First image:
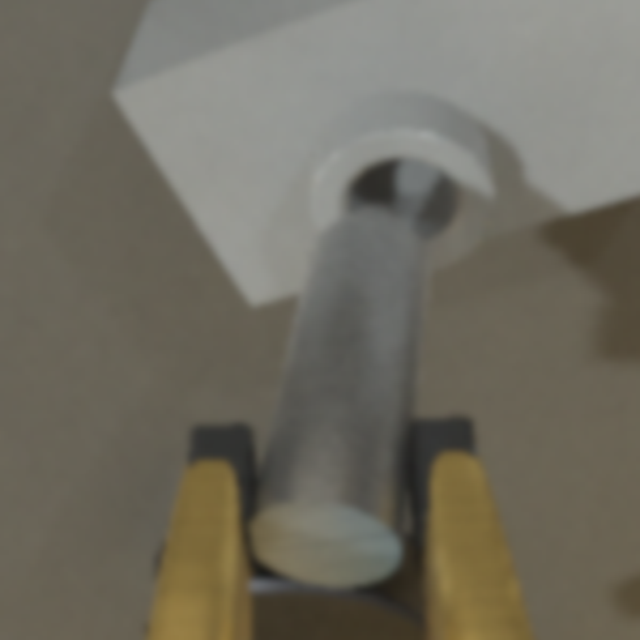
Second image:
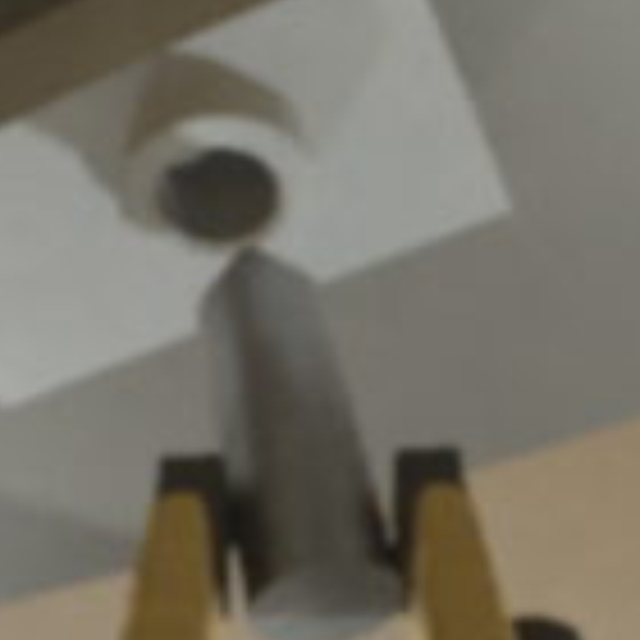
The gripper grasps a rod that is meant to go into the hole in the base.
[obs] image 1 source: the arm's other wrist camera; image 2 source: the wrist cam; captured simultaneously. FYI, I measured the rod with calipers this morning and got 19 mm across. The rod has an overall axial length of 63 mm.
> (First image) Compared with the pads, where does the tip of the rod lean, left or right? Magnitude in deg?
9° right

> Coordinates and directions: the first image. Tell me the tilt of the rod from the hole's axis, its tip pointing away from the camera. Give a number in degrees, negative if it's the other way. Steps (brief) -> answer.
Tip at (378, 216)
50 mm back along its center line: (337, 459)
If it were straight, that would be at (372, 461)
The difference has a component of 0.2 px closer to the camera
At about 4.65 px/mm, that's 0.2 / 4.65 = 0.0 mm
Its tail end leans asin(0.0 / 50) = 0° that way
So: 0

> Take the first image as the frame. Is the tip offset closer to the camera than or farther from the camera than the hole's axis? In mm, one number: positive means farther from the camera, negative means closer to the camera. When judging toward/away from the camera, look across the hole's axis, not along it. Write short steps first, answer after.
The first image: tip at (378, 216), hole at (402, 208)
The second image: tip at (249, 261), hole at (219, 202)
Let g be the gap along the axis, d the offset away from the first image's camera, and s the offset to the right in the first image
s ≈ -4.1 mm
In the first image it looks 1.4 mm out along the axis: 0.63 g + 0.78 d + 0.01 s = 1.4
In the second image it looks 9.5 mm out along the axis: 0.61 g - 0.79 d + 0.04 s = 9.5
Solving: g = 8.9 mm, d = -5.4 mm
So: -5.4

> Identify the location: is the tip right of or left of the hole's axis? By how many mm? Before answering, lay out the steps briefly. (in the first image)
Tip at (378, 216), hole at (402, 208)
Gap along the axis ≈ 9.0 mm
Pushed straight in, it lands at (378, 183)
Its miss has a component of 24.1 px left
Scale that way ≈ 5.81 px/mm
Offset = 24.1 / 5.81 = 4.1 mm
So: 4.1 mm left

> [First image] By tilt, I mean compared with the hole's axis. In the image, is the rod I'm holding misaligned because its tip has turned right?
Yes
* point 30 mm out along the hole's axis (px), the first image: (403, 331)
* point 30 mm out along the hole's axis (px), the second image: (224, 333)
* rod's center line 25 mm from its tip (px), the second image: (274, 376)
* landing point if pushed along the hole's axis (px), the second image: (247, 225)

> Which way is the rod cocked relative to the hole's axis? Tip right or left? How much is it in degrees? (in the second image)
5° left

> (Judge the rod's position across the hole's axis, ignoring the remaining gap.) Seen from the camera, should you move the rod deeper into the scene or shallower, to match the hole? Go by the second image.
Shallower

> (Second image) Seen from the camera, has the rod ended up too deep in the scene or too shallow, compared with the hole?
Too deep
